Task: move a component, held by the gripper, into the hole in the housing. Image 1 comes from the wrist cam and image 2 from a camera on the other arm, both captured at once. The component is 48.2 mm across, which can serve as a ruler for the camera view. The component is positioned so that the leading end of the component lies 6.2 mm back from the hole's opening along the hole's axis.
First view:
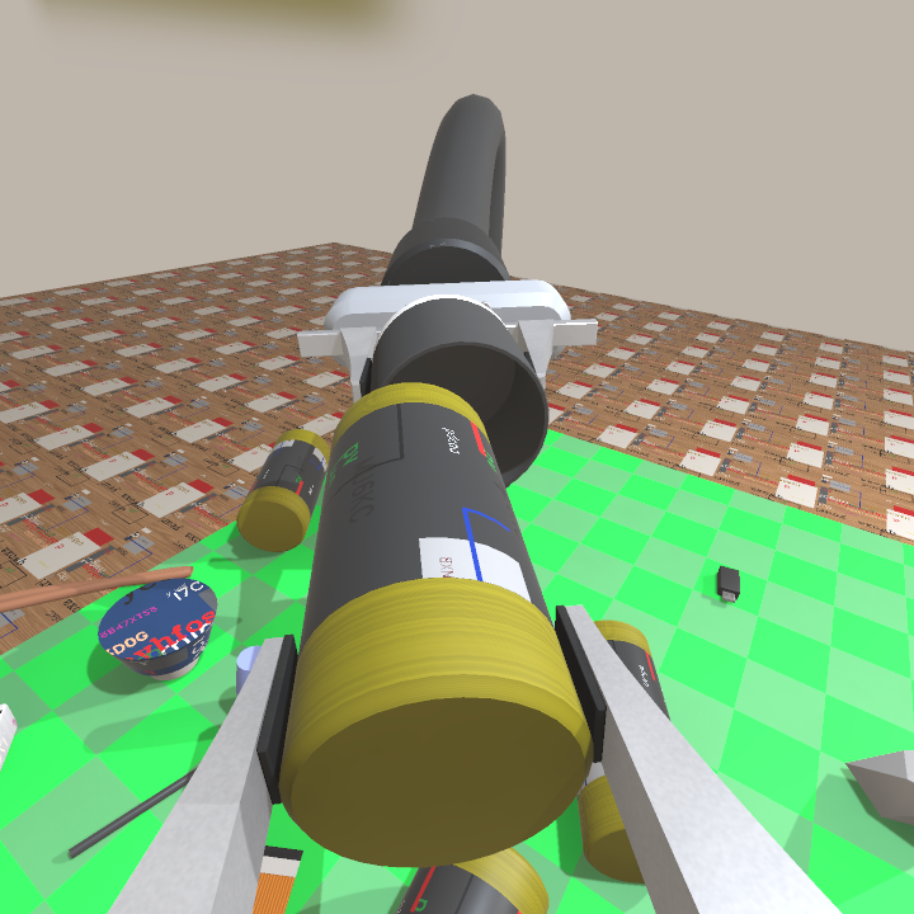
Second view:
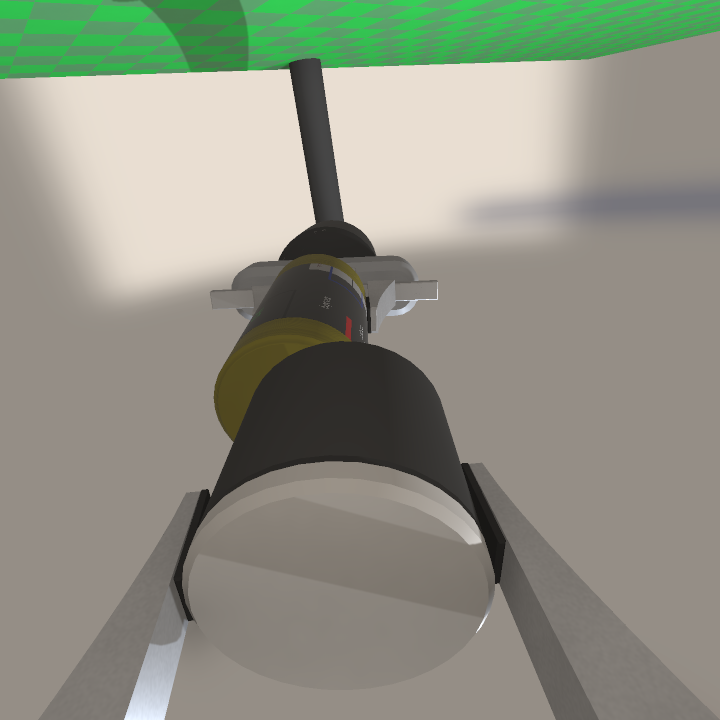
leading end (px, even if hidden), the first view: (410, 452)
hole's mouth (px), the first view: (460, 427)
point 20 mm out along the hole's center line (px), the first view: (469, 459)
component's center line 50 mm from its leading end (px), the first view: (420, 557)
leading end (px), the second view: (291, 410)
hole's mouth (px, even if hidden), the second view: (346, 430)
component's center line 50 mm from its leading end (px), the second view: (308, 342)
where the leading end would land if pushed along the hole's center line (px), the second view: (288, 421)
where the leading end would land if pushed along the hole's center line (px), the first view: (409, 442)
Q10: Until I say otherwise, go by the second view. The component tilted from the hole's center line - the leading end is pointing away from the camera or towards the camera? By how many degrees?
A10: 0 degrees
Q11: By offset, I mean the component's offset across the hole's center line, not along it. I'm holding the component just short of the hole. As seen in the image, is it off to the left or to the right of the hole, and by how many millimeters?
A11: To the left, 17.0 mm
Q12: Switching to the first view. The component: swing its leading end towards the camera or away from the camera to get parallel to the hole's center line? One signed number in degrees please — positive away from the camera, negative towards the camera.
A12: 0
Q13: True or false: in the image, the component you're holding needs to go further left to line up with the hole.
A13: False
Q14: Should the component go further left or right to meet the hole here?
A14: right
